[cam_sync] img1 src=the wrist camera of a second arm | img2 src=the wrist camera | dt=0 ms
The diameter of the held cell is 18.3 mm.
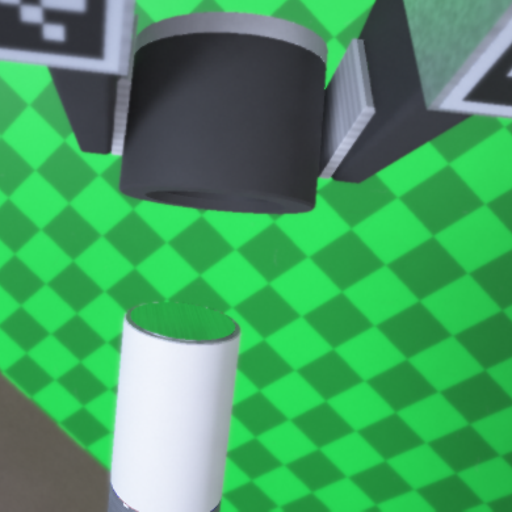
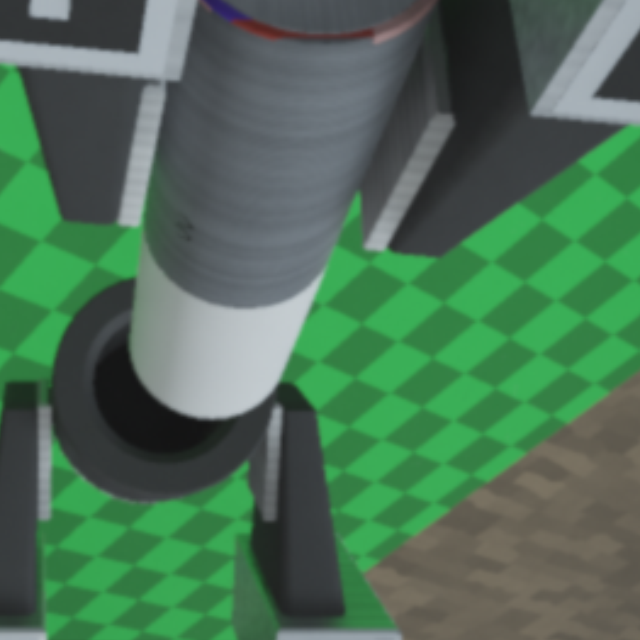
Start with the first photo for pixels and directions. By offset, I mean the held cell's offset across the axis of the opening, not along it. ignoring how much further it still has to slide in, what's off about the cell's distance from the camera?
it's too far

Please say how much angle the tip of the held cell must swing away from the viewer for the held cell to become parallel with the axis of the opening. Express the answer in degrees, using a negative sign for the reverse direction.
14.7

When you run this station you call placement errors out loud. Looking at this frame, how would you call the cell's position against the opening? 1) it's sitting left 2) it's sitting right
1

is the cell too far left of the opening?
yes

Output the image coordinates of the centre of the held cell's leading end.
(182, 319)

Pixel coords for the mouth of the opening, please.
(214, 201)

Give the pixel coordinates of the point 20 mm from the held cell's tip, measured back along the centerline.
(170, 437)

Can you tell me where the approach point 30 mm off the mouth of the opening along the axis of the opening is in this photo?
(195, 395)

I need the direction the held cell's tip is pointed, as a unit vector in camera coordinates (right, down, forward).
[0.08, -0.99, -0.15]

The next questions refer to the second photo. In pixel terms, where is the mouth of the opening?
(164, 381)

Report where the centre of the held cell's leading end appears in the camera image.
(207, 346)

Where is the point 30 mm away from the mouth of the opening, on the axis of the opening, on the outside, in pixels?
(195, 341)

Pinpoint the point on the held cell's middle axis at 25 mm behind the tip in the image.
(234, 240)

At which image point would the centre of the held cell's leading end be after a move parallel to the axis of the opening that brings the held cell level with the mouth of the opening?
(185, 371)

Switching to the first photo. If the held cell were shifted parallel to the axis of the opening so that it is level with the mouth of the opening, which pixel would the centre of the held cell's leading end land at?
(194, 200)

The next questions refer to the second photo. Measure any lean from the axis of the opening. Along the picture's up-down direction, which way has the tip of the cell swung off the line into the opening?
Downward
